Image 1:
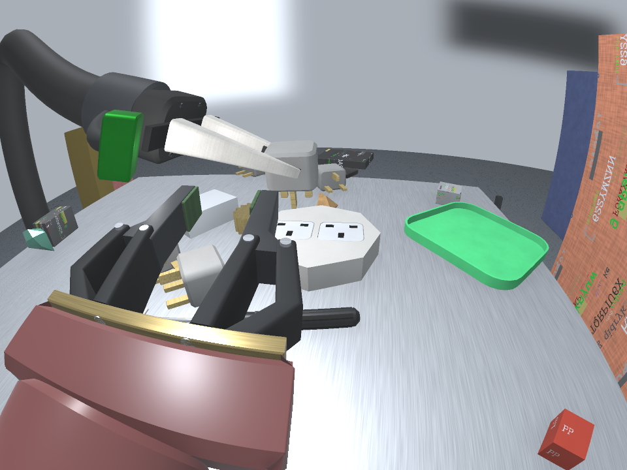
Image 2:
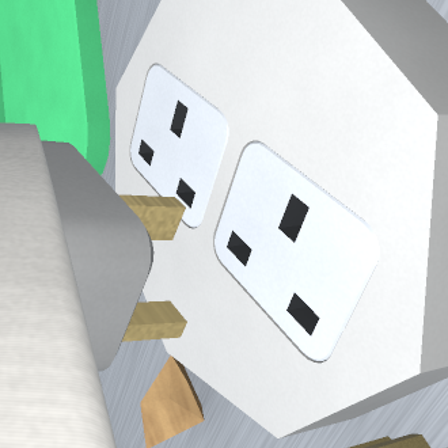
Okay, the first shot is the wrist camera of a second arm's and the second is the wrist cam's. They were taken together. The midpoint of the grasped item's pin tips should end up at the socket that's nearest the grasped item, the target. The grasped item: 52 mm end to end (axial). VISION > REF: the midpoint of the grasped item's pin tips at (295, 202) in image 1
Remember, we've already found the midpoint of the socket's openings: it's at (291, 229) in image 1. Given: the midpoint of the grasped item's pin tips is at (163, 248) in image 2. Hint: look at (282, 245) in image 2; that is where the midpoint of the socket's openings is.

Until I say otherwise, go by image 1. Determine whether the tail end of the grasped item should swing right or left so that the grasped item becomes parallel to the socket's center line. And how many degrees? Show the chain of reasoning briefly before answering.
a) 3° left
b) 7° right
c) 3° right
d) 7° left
Tip at (295, 202)
50 mm back along its center line: (290, 148)
If it were straight, that would be at (292, 145)
The difference has a component of 2.7 px left
At about 1.25 px/mm, that's 2.7 / 1.25 = 2.2 mm
Its tail end leans asin(2.2 / 50) = 3° that way, so its tip points right
Answer: c
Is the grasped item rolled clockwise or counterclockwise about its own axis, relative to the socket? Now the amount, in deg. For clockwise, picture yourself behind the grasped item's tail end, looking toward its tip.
Counterclockwise, 3°
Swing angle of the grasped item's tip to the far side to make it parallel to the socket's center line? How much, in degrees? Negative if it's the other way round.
-9
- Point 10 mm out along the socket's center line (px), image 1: (290, 219)
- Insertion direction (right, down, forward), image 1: [0.02, 0.88, 0.48]
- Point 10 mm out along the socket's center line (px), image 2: (244, 251)
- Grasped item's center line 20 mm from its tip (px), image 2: (82, 248)
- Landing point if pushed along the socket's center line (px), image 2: (264, 234)
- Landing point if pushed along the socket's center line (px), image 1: (296, 229)
